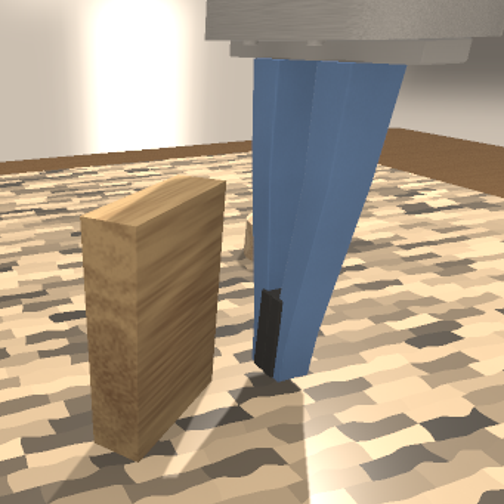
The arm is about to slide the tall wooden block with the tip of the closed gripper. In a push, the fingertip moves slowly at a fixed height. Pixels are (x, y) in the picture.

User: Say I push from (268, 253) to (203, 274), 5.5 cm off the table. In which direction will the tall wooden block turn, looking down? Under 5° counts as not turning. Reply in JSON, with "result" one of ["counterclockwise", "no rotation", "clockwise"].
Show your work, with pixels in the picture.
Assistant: In the picture, it goes mostly left.
The center of mass is at (158, 314). Projected to the push's height, it's at (159, 288).
The push's line passes through the center of mass.
Pushing left, through the center of mass, slides it with almost no turn.
Answer: {"result": "no rotation"}
